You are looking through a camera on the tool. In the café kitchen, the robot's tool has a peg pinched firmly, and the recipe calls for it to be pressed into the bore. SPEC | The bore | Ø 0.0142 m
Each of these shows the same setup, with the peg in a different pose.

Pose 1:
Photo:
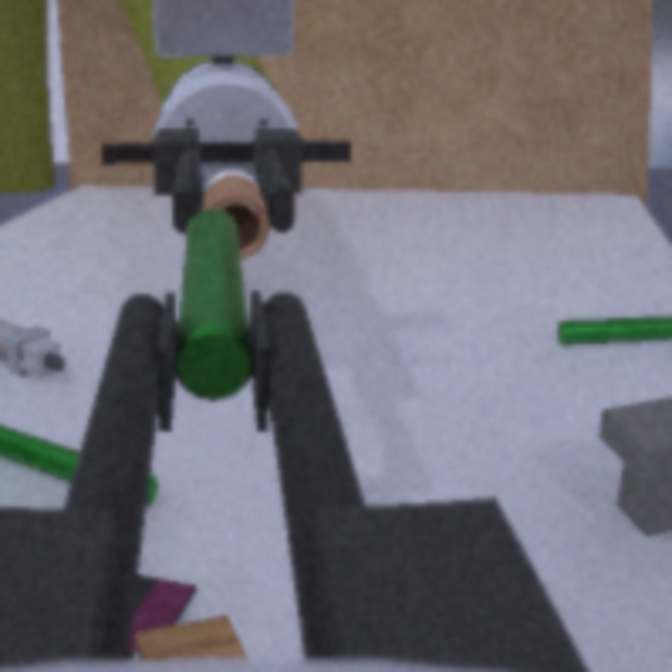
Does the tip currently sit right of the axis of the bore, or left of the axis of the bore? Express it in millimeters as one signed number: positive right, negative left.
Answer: -7
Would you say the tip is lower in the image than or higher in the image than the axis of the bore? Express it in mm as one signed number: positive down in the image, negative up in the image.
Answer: -4
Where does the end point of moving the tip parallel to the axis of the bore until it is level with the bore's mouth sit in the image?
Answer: [212, 216]
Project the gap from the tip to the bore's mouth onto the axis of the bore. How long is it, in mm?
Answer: Hard to tell when looking along the axis: roughly 7 to 33 mm. A side view would settle it.

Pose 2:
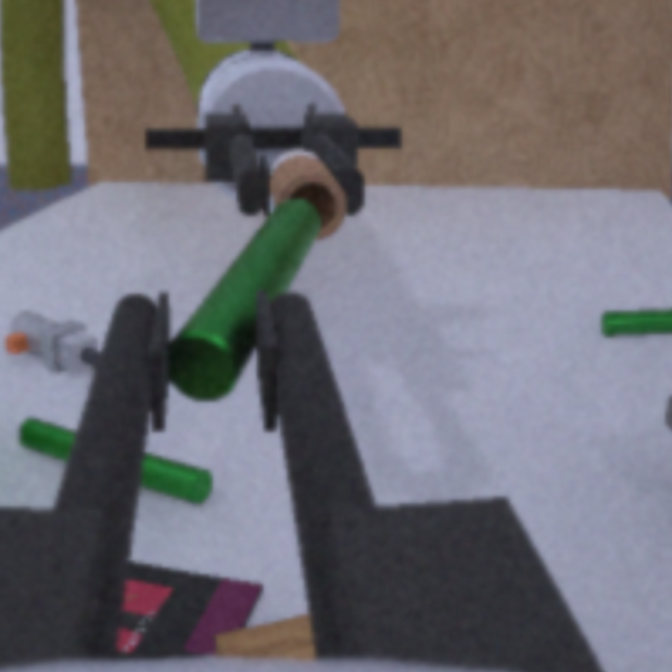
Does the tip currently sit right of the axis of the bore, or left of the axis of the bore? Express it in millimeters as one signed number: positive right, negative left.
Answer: -6
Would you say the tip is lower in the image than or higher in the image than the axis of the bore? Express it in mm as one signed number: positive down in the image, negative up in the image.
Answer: +1
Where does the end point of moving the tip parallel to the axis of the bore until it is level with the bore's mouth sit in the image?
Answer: [291, 211]
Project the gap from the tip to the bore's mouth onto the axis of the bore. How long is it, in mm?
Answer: Hard to tell when looking along the axis: roughly 0 to 26 mm. A side view would settle it.

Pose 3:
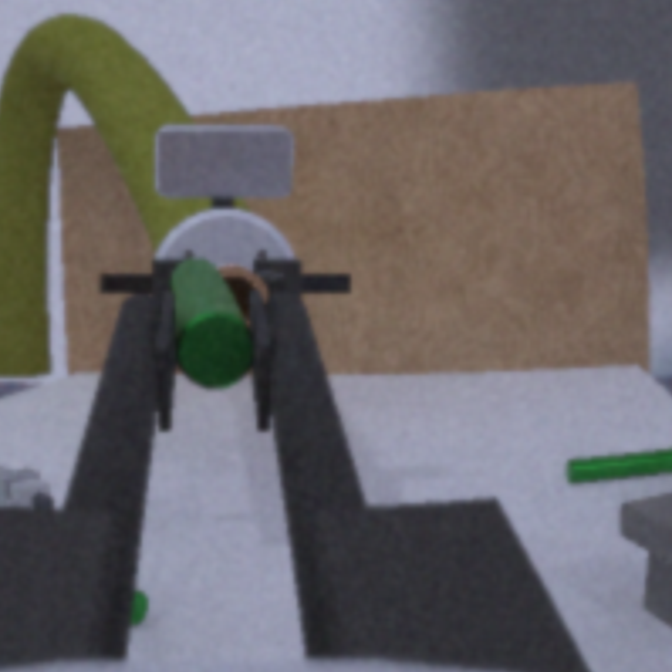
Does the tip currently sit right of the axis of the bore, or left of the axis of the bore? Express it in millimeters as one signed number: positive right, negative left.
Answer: -11
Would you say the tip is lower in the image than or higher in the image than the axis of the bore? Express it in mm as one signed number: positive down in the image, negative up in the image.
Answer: -6
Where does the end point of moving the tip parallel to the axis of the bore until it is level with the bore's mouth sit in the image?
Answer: [197, 280]
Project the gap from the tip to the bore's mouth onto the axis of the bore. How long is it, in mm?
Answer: Hard to tell when looking along the axis: roughly 1 to 27 mm. A side view would settle it.
